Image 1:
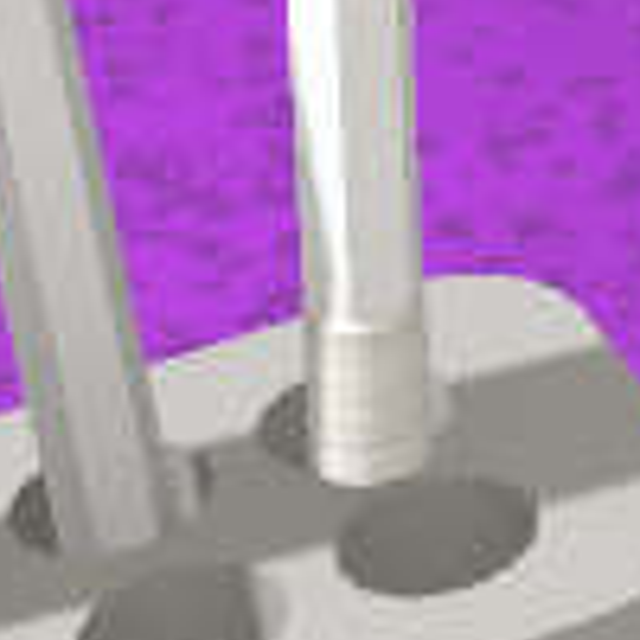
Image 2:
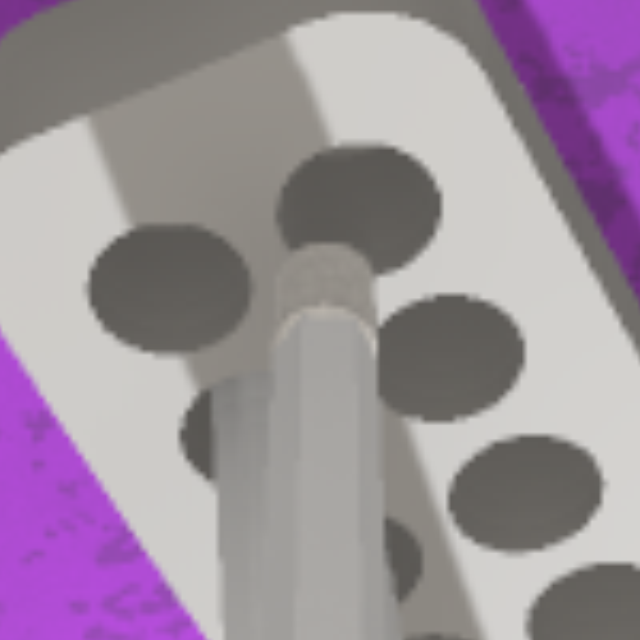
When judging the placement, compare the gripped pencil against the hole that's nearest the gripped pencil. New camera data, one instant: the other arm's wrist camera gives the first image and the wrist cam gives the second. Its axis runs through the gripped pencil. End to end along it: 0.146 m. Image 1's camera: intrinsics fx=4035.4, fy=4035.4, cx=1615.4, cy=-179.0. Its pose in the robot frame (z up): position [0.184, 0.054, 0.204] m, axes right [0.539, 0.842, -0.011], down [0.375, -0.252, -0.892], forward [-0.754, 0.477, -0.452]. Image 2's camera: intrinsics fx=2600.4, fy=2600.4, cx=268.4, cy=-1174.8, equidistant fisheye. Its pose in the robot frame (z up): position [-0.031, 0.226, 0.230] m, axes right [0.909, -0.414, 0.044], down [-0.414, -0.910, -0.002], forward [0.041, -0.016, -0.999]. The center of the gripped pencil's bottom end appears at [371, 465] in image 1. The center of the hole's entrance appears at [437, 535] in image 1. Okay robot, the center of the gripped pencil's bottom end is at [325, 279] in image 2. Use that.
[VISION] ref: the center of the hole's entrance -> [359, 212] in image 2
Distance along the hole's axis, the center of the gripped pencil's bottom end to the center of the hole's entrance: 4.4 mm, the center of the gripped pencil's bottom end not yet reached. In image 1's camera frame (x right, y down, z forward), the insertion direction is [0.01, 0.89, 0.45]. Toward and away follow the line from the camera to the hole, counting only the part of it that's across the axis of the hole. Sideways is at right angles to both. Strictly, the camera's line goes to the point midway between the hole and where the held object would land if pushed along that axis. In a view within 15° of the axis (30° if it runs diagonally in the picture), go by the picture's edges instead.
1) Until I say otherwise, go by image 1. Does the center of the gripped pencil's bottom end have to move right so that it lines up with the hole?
yes

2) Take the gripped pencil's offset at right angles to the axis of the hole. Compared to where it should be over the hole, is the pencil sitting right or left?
left

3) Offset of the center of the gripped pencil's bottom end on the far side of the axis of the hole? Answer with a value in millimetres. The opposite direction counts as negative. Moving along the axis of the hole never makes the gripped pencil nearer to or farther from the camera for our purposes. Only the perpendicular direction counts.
+4.1

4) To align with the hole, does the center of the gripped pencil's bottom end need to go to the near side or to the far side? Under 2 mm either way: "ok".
near side

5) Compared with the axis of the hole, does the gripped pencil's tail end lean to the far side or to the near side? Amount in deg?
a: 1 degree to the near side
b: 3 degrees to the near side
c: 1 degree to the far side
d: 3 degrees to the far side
d

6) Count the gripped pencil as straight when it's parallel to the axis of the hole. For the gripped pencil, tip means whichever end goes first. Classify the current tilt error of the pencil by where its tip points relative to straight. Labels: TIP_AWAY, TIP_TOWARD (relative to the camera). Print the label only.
TIP_TOWARD

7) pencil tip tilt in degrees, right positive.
-6
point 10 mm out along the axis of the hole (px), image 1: [417, 422]
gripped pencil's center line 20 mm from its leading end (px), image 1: [360, 223]
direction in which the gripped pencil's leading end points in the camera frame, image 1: [-0.08, 0.92, 0.38]
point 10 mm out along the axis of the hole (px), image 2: [368, 269]
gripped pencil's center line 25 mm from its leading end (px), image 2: [324, 414]
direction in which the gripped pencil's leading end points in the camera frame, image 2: [0.02, 0.10, 0.99]
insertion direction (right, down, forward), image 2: [-0.04, 0.00, 1.00]
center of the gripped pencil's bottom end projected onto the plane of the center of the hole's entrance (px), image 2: [322, 254]
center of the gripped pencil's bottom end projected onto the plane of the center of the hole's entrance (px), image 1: [380, 515]

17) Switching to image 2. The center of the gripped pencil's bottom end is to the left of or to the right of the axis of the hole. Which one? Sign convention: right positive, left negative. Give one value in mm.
-3.7

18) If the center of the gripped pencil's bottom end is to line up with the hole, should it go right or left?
right
